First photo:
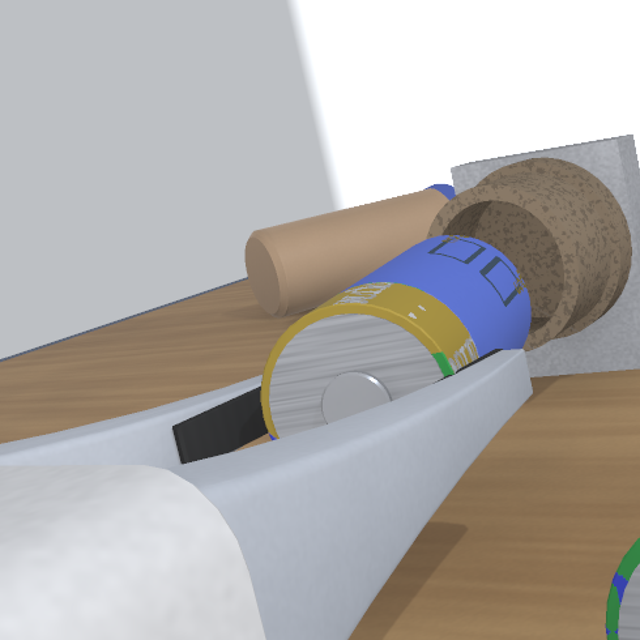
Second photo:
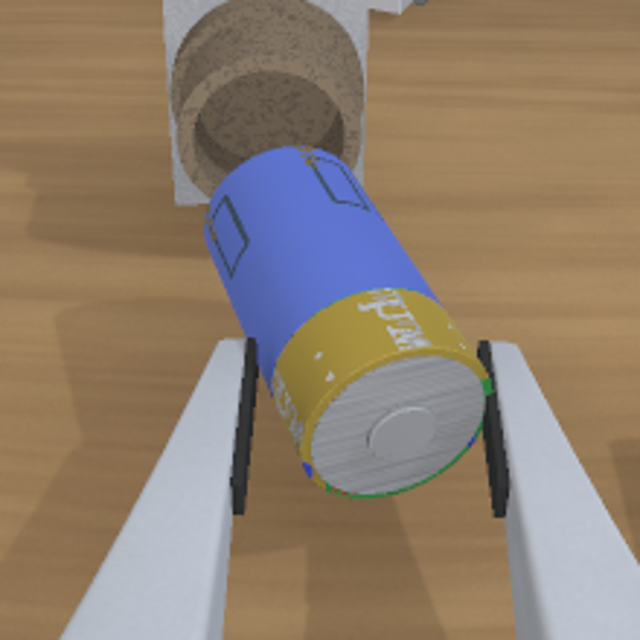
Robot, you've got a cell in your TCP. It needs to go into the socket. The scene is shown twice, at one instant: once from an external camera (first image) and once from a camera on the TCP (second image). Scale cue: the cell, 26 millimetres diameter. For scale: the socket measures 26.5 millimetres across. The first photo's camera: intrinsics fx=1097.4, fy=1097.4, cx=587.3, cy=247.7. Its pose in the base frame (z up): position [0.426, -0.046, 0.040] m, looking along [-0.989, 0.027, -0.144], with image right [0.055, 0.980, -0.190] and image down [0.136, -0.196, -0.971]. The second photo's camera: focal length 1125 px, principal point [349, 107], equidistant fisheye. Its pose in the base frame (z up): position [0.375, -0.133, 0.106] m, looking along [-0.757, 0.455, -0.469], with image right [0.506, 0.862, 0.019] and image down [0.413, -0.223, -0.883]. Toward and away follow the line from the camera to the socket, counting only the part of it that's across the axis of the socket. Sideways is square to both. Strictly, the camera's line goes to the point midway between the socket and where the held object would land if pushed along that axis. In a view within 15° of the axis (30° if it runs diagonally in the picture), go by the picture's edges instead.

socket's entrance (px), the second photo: [269, 139]
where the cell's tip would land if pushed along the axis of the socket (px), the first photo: [509, 281]
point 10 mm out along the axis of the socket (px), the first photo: [474, 283]
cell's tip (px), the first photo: [455, 310]

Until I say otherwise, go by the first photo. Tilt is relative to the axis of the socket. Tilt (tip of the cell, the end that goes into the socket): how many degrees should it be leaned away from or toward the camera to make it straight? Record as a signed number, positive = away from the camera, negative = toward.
-14°

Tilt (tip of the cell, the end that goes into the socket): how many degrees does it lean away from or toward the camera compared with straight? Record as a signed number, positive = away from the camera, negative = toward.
14°
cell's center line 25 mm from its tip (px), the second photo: [334, 310]

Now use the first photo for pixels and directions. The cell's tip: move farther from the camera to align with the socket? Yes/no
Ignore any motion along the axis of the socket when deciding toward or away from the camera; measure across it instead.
yes
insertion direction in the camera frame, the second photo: [-0.08, -0.47, 0.88]

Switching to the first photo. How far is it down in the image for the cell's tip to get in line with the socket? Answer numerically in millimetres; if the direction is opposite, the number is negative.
-3

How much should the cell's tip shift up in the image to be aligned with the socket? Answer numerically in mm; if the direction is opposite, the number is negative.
3
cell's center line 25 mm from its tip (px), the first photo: [414, 350]
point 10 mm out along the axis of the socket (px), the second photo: [270, 169]
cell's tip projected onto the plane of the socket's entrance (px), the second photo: [279, 150]
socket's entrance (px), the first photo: [499, 270]
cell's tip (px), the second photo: [283, 216]

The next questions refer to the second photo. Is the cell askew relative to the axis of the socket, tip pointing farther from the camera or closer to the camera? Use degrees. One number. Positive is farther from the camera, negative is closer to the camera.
-1
